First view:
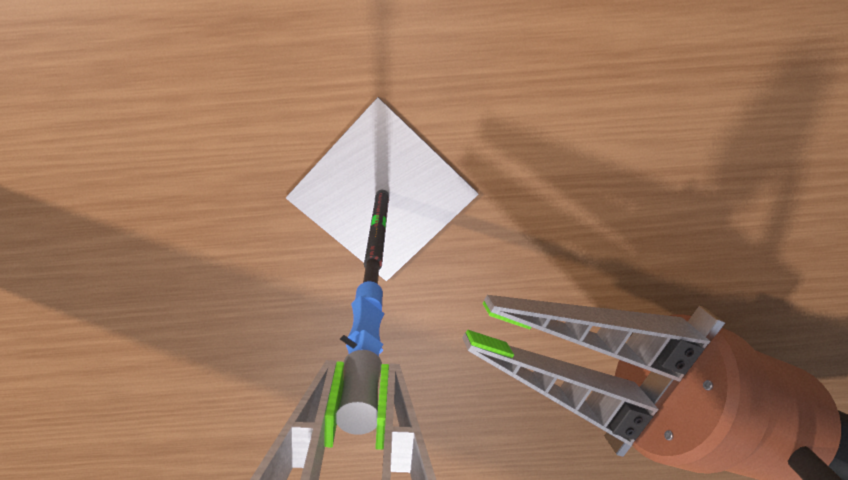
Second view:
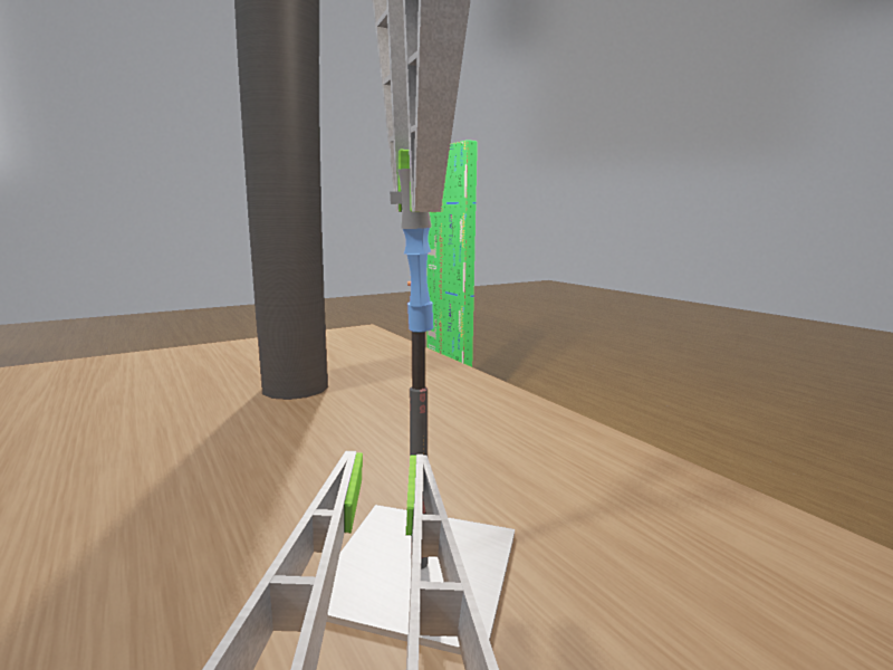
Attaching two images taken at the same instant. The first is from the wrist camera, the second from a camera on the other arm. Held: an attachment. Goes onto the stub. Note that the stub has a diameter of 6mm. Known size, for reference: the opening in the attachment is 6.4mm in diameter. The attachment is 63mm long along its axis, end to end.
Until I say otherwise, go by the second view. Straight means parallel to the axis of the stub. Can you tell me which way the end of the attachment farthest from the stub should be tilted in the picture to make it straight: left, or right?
Right
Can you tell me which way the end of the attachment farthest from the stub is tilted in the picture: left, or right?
Left
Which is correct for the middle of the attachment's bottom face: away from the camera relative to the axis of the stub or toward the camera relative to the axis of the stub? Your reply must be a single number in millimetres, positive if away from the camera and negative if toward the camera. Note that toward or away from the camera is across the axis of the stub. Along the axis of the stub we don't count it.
0
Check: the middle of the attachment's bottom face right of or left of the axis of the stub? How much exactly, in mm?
Right, 1 mm
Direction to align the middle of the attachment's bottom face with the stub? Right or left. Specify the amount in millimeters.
Left, 1 mm
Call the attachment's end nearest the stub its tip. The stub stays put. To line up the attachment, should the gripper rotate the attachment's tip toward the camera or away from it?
Rotate the tip 2° toward the camera.
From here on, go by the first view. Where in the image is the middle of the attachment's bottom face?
(369, 292)
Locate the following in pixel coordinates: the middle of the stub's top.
(368, 294)
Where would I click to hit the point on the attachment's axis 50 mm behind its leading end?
(360, 385)
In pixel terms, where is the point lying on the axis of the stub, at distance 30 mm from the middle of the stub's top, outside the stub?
(362, 339)
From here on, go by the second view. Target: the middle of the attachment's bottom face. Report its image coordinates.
(421, 328)
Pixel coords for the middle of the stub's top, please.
(418, 331)
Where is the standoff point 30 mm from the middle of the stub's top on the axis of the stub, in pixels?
(418, 258)
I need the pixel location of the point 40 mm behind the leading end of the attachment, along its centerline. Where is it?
(416, 230)
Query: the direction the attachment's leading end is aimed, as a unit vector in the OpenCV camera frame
[0.03, 0.96, 0.28]
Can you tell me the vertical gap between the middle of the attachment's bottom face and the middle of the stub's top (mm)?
1 mm
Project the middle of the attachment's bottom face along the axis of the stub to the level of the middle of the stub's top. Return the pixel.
(421, 330)
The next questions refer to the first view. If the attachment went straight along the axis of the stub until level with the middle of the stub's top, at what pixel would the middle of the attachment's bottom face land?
(369, 291)
